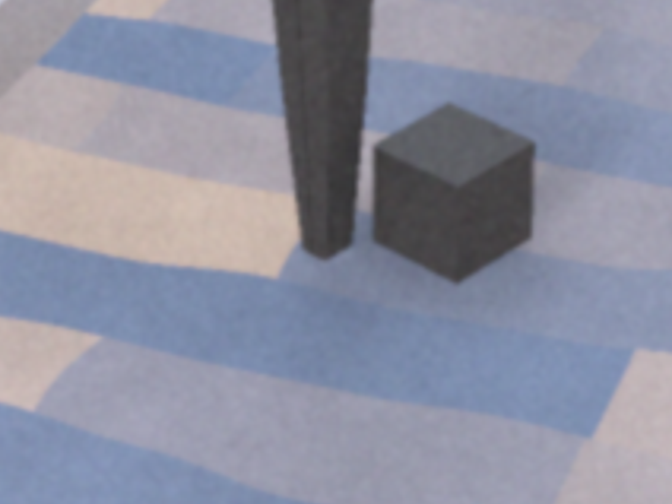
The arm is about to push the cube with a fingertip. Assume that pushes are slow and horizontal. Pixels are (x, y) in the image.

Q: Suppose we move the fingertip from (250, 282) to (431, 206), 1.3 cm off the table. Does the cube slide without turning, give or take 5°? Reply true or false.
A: true
